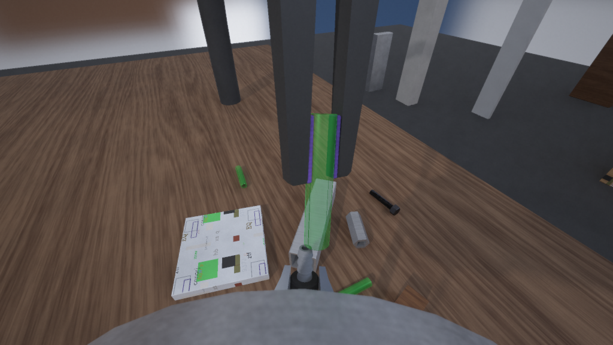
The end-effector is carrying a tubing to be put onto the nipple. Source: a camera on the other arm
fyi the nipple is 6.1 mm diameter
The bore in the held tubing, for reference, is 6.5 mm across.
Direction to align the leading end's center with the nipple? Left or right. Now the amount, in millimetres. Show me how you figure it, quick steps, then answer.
Leading end at [316, 243], nipple at [305, 247]
Gap along the axis ≈ 2.0 mm
Pushed straight on, it lands at [316, 248]
Its miss has a component of 10.8 px right
Scale that way ≈ 2.63 px/mm
Offset = 10.8 / 2.63 = 4.1 mm
=> left, 4.1 mm
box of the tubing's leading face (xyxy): [303, 237, 329, 251]
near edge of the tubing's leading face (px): [316, 251]
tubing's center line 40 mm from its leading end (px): [321, 137]
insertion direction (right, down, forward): [-0.03, 0.96, 0.27]
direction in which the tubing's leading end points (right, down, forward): [-0.03, 0.96, 0.27]
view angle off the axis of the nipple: 57 deg
